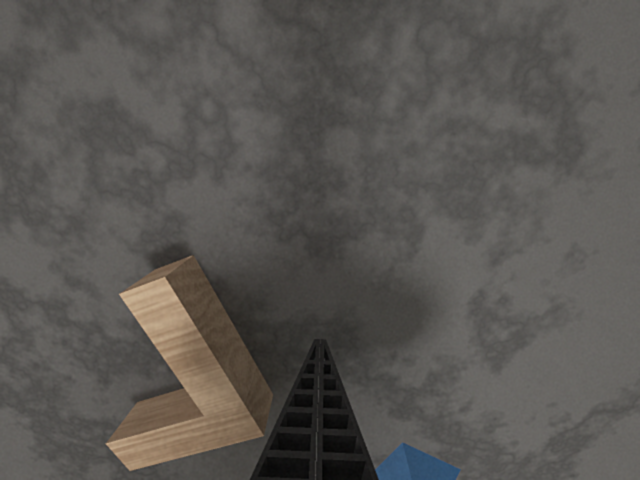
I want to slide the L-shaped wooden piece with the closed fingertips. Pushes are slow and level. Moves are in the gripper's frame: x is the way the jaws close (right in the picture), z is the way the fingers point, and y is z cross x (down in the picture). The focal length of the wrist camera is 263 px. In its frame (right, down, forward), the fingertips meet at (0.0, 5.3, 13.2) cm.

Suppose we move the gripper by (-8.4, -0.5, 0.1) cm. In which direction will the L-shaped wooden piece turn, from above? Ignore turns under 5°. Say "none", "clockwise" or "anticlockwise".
anticlockwise
